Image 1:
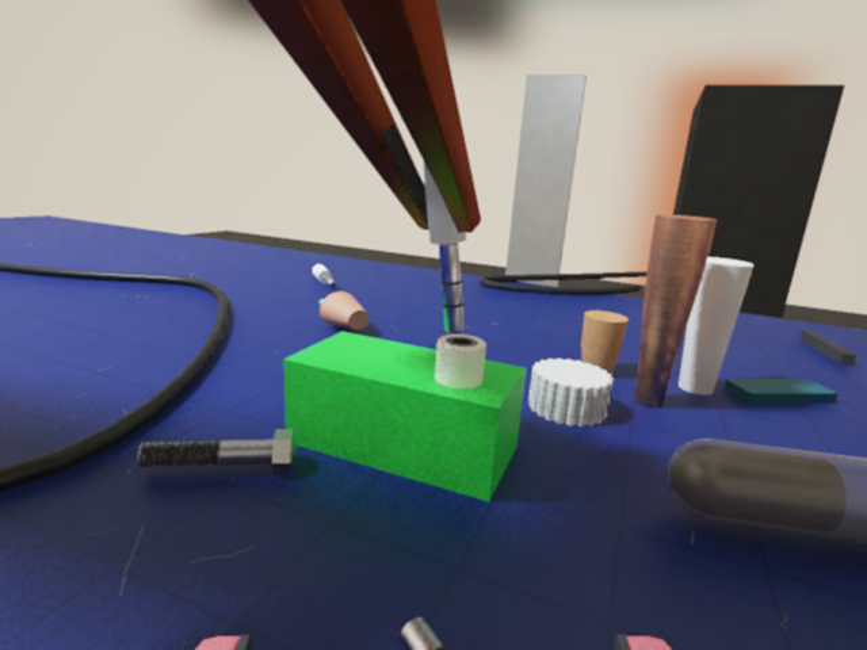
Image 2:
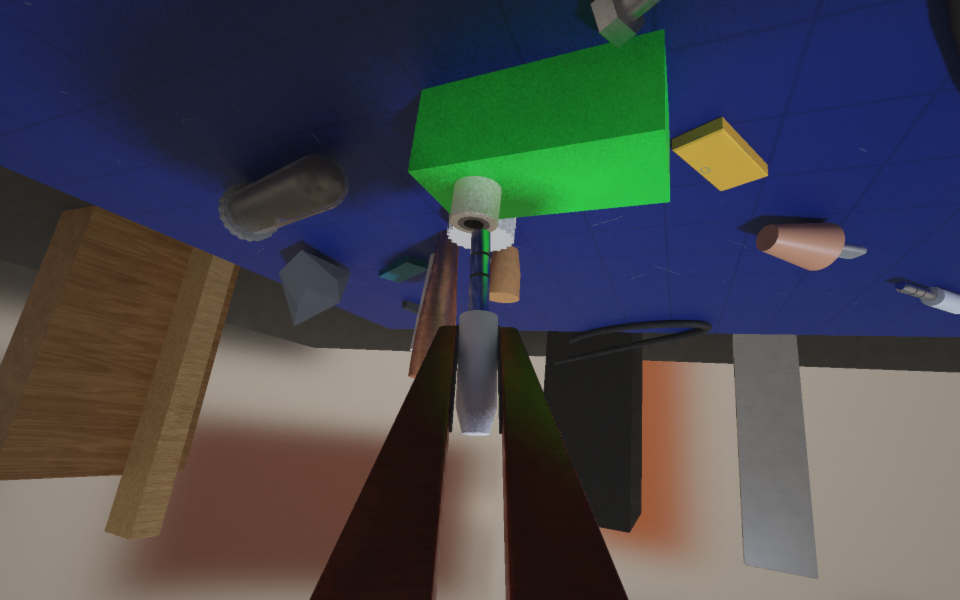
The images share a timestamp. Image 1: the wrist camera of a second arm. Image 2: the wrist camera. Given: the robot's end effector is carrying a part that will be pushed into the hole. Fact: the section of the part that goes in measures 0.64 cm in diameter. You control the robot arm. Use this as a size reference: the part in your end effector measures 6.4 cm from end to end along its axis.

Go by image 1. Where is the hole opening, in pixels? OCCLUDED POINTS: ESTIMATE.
(461, 341)
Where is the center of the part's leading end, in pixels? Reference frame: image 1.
(454, 331)
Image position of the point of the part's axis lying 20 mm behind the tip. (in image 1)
(450, 272)
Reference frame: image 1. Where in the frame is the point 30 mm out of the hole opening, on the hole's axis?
(469, 250)
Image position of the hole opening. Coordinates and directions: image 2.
(473, 224)
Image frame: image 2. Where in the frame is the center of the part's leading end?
(481, 231)
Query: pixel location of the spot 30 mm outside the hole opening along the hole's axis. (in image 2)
(463, 311)
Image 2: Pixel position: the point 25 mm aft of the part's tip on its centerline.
(479, 301)
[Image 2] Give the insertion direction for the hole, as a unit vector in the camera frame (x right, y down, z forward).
[0.11, -0.96, 0.28]
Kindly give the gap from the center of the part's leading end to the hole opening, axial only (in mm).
3
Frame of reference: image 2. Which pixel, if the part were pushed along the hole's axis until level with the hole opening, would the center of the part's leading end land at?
(482, 223)
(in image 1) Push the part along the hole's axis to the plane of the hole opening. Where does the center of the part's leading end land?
(454, 339)
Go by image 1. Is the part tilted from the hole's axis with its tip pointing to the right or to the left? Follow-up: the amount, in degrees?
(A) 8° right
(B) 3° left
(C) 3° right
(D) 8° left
A
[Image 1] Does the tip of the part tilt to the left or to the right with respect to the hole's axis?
Right
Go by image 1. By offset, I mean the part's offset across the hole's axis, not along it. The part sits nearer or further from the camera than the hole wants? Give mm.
Further, 1 mm.
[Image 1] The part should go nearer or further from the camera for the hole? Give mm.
Nearer, 1 mm.
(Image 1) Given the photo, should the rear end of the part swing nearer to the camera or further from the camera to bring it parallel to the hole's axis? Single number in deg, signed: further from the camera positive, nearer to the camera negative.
2
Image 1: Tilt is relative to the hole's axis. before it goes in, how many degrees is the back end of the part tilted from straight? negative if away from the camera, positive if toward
+2°
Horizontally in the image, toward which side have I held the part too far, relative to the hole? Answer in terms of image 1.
The left.
